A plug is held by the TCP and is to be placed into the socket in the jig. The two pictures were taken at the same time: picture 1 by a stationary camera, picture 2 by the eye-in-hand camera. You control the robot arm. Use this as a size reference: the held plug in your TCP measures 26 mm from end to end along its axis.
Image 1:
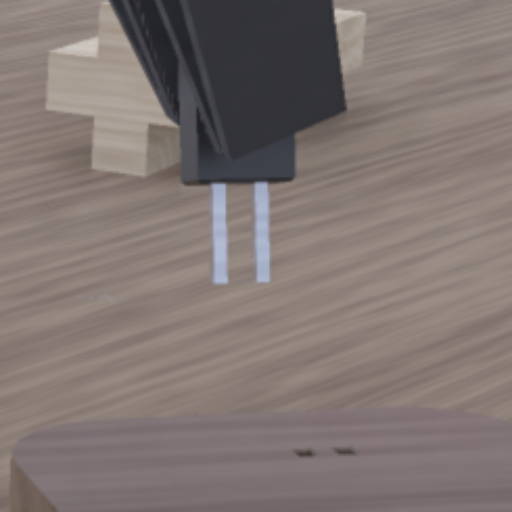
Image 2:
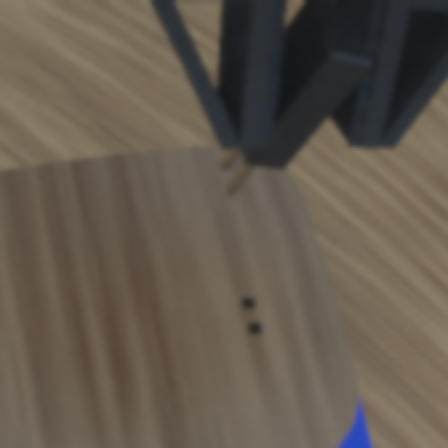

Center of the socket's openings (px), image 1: x=326, y=451
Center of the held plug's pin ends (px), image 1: x=240, y=282
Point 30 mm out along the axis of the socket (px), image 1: x=355, y=95
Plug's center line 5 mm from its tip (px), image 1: x=238, y=219
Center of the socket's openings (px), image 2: x=252, y=314
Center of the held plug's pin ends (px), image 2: x=225, y=179
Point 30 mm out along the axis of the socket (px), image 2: x=308, y=179
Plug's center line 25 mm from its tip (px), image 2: x=336, y=35
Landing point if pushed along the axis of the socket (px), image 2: x=206, y=249
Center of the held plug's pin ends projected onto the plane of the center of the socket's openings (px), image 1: x=226, y=471
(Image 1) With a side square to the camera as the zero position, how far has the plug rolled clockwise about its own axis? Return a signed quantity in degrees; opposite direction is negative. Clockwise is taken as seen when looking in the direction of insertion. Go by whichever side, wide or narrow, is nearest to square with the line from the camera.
-18
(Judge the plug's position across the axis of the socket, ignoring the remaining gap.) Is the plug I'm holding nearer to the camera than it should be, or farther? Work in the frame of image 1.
It's nearer than it should be.
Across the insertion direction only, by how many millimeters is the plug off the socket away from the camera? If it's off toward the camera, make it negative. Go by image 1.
-7.2 mm
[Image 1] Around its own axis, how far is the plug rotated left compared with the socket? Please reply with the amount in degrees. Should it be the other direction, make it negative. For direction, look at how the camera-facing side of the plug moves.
3
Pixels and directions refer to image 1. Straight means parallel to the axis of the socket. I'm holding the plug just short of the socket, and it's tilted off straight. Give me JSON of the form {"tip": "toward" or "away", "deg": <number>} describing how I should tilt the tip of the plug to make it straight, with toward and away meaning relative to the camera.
{"tip": "away", "deg": 15}
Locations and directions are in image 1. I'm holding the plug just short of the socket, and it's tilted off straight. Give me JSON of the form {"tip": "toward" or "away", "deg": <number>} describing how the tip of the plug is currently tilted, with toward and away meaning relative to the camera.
{"tip": "toward", "deg": 15}
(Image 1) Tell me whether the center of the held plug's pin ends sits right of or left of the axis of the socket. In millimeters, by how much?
Left, 7.9 mm
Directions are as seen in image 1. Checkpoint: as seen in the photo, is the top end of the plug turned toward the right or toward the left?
left
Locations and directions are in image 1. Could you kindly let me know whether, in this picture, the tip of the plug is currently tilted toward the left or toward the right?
The tip is tilted toward the right.
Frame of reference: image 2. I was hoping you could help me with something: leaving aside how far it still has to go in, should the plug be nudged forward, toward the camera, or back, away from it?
forward
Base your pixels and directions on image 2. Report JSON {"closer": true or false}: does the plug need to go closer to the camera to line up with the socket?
{"closer": true}
